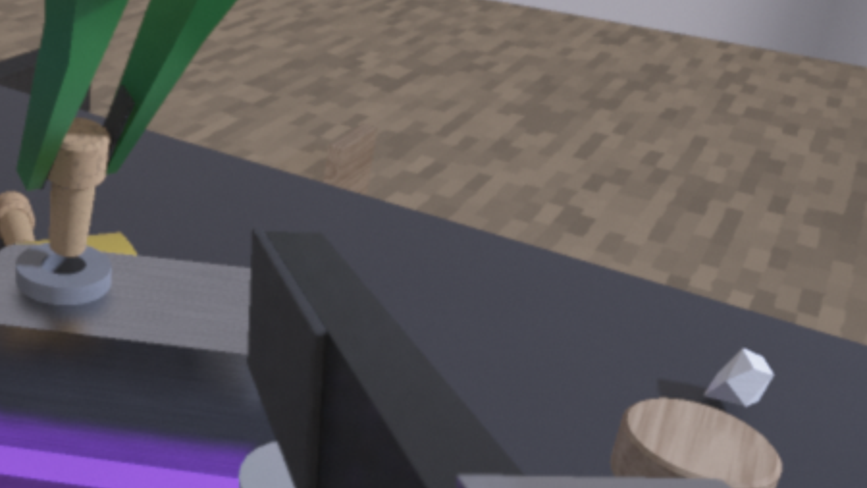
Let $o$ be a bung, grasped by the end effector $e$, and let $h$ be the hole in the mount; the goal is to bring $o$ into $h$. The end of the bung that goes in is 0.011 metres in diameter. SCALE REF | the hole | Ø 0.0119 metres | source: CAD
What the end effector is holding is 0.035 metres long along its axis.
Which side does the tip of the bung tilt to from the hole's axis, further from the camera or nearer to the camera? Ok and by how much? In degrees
further, 9.4 deg

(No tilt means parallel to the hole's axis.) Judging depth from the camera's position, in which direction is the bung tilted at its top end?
Toward the camera's position

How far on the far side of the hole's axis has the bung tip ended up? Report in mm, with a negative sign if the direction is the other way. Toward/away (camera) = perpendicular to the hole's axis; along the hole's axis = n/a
0

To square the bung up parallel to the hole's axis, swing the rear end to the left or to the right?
left

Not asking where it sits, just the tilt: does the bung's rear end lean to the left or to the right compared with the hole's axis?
right

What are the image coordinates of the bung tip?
(67, 245)

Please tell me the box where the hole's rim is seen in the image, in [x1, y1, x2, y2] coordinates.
[41, 253, 86, 274]

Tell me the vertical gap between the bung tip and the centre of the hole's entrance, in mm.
5 mm

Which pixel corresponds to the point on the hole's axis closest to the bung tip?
(64, 246)

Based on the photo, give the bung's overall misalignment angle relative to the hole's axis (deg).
9.6 deg
